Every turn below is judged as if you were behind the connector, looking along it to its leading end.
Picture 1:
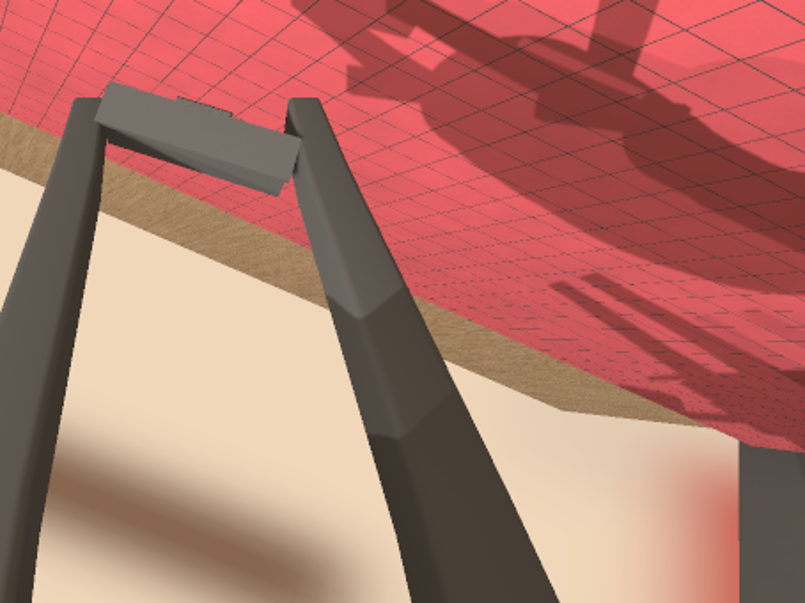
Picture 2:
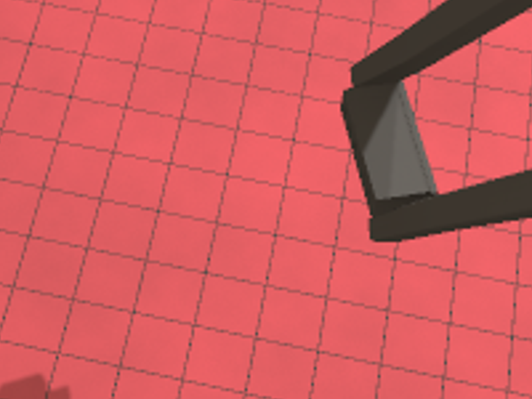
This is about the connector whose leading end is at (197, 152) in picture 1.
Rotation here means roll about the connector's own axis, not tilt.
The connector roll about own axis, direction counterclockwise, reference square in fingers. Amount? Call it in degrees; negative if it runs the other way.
-18.8
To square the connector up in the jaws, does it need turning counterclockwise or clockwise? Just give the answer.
Counterclockwise
